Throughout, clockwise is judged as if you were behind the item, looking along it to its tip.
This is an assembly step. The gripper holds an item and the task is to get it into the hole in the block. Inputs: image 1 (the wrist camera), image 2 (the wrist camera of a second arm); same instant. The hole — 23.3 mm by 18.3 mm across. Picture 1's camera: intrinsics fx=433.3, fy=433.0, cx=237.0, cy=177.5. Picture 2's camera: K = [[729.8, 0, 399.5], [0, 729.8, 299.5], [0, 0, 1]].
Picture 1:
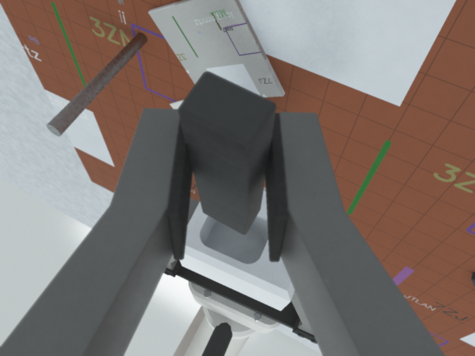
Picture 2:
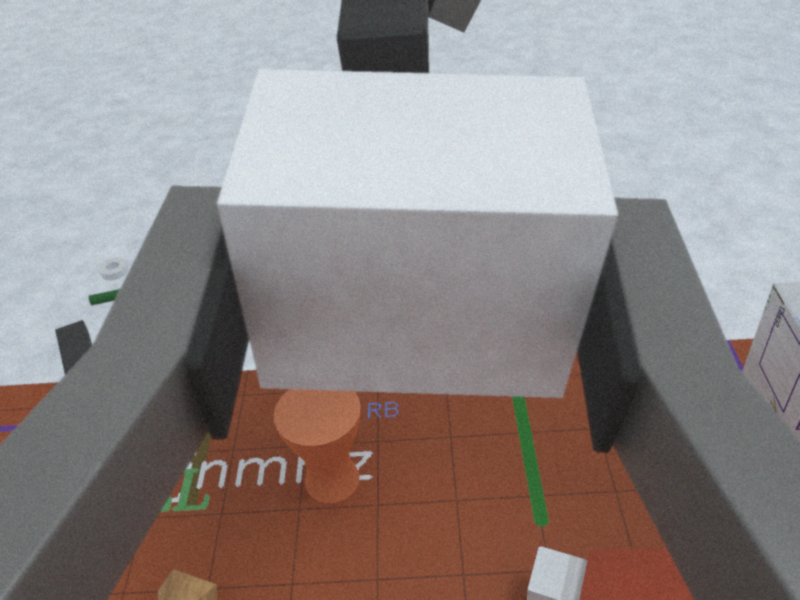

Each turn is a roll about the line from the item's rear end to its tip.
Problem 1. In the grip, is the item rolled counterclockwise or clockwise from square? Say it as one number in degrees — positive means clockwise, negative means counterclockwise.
+29
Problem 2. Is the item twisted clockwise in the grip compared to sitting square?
yes
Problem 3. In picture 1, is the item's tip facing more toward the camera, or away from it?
away
